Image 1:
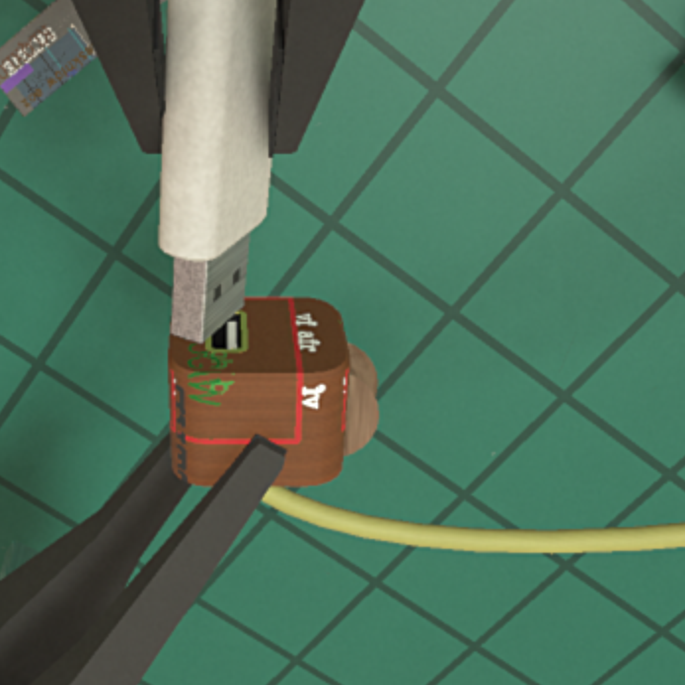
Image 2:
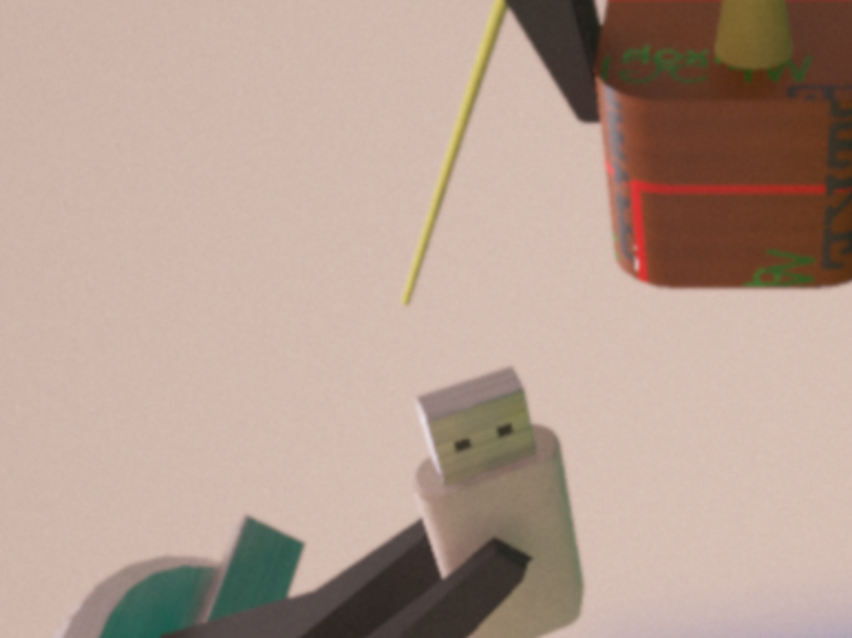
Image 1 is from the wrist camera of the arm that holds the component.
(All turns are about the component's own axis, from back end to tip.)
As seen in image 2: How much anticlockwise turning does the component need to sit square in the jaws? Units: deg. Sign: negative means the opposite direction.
-27

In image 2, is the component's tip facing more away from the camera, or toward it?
toward

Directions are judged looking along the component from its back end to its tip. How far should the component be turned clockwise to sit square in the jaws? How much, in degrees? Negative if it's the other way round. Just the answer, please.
-27

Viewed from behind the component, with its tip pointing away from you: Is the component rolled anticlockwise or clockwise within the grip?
clockwise

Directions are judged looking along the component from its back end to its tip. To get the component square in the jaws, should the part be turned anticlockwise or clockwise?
anticlockwise
